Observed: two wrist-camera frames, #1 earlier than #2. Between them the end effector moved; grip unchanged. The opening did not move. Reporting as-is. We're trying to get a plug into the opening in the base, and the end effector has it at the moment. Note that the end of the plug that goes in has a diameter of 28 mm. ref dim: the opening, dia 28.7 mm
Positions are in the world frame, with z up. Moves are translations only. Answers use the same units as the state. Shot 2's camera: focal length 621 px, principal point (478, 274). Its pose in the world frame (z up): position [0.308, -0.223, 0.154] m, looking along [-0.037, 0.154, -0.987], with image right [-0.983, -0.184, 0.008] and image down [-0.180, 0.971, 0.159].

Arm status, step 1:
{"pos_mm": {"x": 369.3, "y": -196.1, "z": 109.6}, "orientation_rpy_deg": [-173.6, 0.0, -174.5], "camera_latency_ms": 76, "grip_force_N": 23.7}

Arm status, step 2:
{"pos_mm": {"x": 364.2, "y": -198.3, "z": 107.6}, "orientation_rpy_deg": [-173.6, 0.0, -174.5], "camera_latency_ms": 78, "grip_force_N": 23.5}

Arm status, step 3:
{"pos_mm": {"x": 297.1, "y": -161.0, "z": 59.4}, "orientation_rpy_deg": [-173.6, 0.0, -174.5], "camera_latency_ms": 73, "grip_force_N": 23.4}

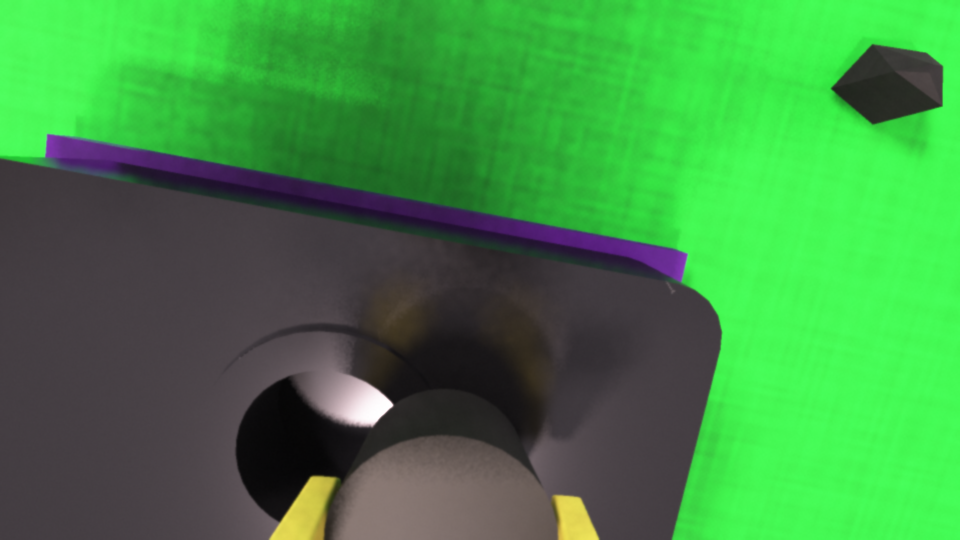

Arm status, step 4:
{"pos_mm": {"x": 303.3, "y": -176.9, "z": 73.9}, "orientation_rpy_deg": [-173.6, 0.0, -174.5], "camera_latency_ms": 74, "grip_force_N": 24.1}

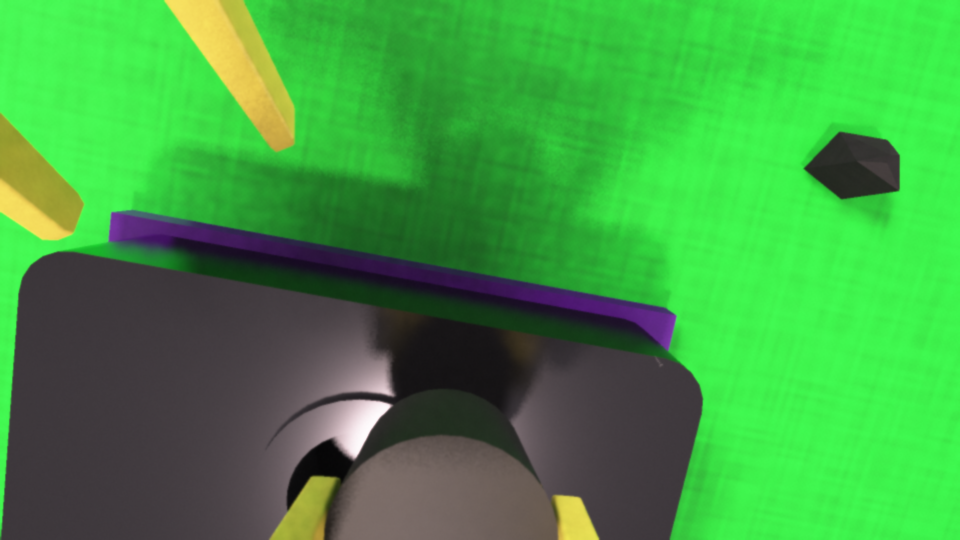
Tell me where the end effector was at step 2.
{"x": 364.2, "y": -198.3, "z": 107.6}

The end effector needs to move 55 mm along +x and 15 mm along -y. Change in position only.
{"x": 55.0, "y": -15.0, "z": 0.0}
